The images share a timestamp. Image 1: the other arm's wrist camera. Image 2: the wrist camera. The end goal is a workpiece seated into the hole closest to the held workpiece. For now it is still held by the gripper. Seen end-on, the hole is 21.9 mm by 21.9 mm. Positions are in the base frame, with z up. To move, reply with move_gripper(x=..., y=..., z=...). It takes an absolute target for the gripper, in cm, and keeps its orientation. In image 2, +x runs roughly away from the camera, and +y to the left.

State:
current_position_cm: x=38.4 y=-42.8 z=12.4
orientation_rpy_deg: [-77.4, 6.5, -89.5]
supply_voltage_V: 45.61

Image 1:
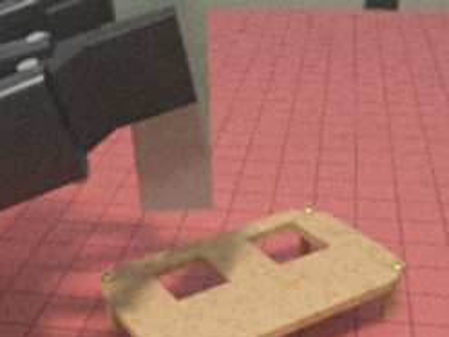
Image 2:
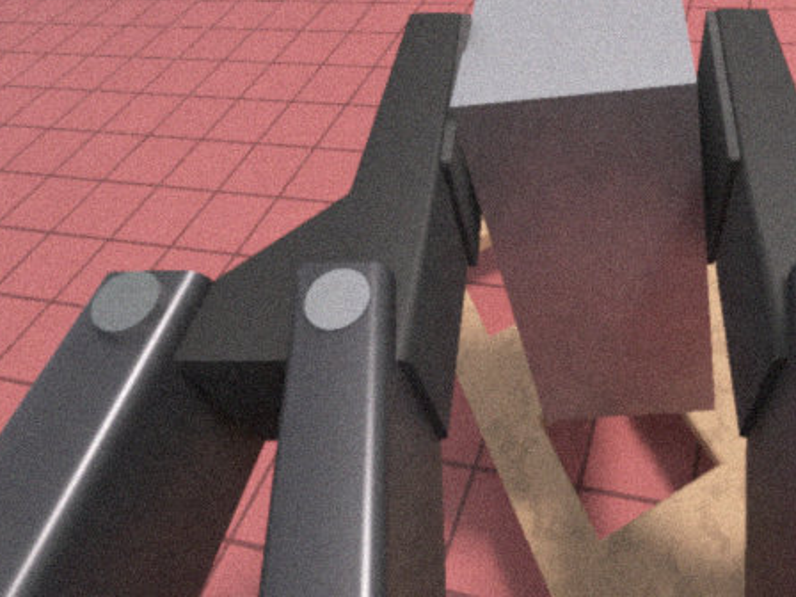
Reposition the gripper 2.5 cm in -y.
move_gripper(x=38.4, y=-45.3, z=12.4)
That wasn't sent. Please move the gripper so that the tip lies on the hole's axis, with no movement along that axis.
move_gripper(x=38.6, y=-42.5, z=12.4)
